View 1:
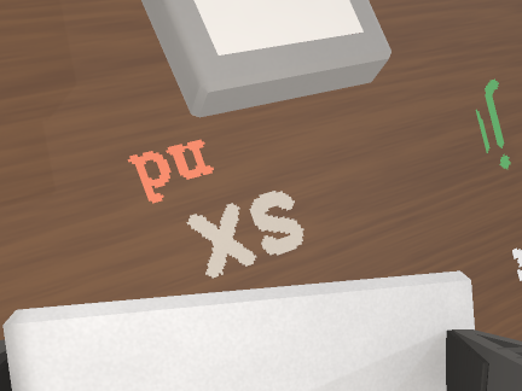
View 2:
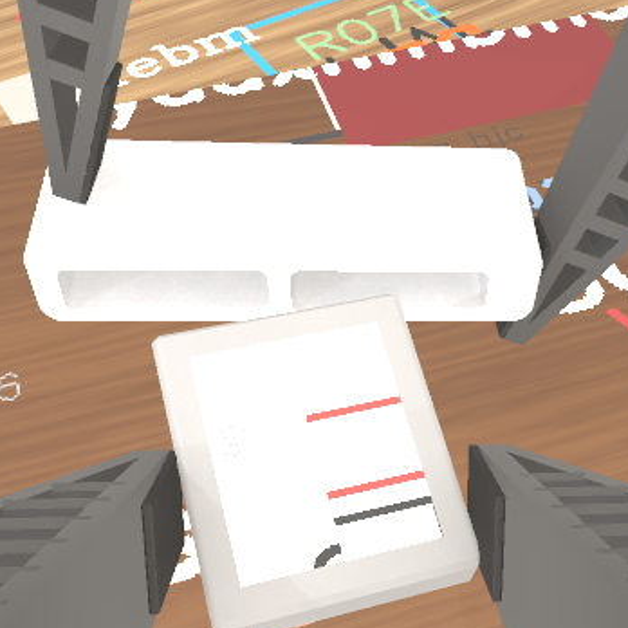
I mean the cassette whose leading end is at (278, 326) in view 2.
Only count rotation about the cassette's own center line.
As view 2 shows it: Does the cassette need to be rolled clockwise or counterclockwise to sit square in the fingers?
counterclockwise
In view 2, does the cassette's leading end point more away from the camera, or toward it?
away
